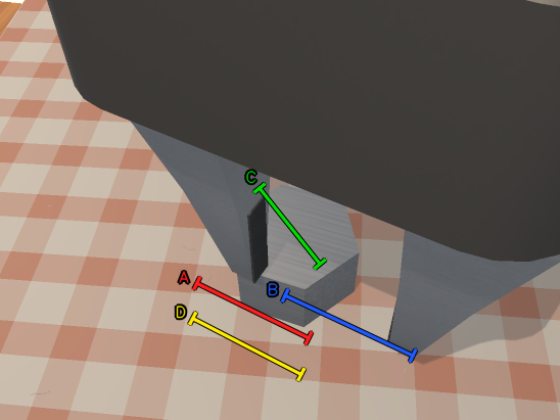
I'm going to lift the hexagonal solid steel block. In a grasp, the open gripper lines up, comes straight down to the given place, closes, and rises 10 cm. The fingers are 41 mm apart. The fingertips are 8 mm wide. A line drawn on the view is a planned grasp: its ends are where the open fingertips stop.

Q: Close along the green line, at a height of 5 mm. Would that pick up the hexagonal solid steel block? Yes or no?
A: No
